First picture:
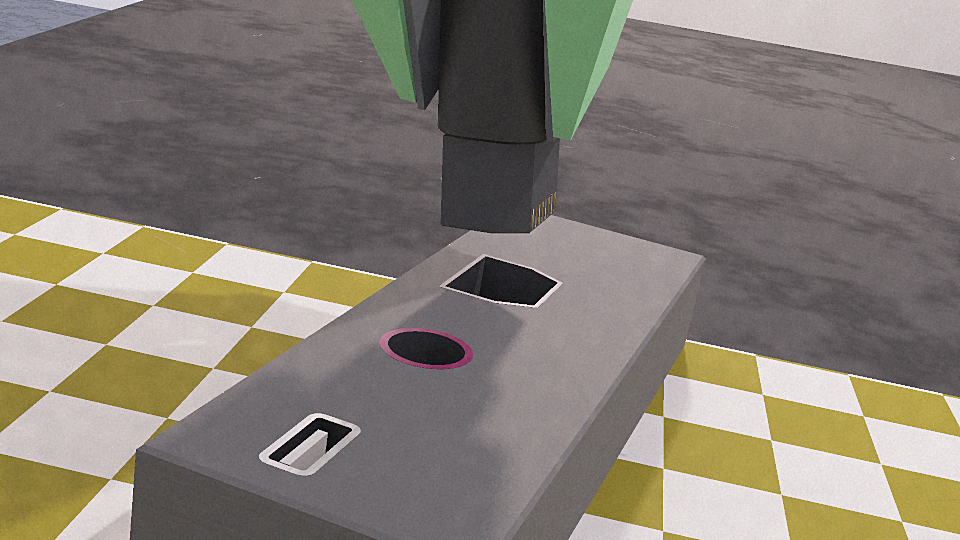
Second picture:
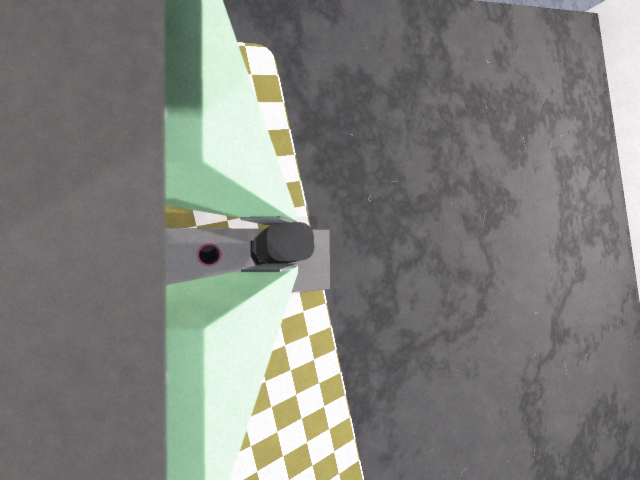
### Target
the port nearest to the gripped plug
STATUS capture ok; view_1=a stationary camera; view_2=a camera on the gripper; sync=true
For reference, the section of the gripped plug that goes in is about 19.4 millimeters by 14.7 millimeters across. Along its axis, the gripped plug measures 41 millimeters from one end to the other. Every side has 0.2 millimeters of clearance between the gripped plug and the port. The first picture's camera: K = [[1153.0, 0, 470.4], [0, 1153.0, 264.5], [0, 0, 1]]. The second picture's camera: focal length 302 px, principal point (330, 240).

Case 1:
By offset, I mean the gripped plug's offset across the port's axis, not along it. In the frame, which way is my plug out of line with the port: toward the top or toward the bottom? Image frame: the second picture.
top

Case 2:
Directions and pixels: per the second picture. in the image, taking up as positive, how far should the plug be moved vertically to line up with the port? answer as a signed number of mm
-2 mm

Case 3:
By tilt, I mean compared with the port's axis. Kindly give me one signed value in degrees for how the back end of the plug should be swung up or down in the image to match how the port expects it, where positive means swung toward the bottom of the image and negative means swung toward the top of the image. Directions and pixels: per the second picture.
+7°

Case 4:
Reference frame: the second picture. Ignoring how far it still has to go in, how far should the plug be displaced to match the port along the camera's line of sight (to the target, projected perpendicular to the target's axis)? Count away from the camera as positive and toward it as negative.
+2 mm

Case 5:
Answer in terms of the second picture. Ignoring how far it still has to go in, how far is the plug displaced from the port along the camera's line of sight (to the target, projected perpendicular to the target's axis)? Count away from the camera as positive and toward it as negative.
-2 mm

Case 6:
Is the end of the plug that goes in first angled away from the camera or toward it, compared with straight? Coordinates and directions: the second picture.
away

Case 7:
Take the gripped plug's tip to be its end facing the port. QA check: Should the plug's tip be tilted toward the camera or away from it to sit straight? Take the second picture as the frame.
The tip should be tilted 3° toward the camera.

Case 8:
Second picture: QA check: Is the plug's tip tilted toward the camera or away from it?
The tip is tilted 3° away from the camera.
